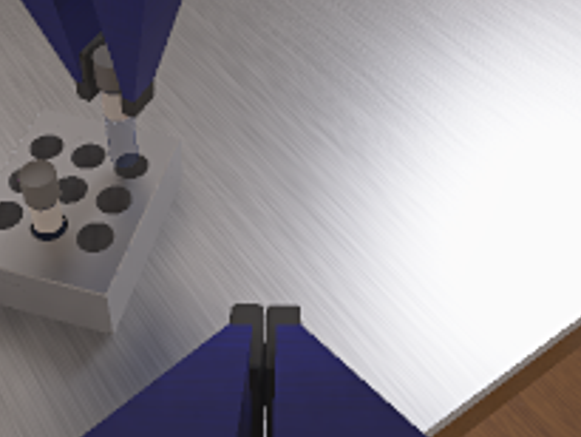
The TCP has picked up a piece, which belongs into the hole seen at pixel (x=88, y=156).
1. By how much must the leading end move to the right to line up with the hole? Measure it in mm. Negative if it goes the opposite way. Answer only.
-14.0
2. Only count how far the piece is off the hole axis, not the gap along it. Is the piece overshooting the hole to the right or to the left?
right
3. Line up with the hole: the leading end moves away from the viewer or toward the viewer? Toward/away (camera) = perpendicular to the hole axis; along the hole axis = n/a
Away
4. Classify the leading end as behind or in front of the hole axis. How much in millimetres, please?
10.7 mm in front
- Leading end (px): (124, 158)
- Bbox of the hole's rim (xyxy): [70, 143, 105, 169]
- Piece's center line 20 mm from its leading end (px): (119, 122)
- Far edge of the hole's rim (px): (86, 144)
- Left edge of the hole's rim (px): (70, 158)
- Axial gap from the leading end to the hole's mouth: 7.0 mm
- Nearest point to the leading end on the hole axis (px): (86, 144)
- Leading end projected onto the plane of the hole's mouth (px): (125, 170)
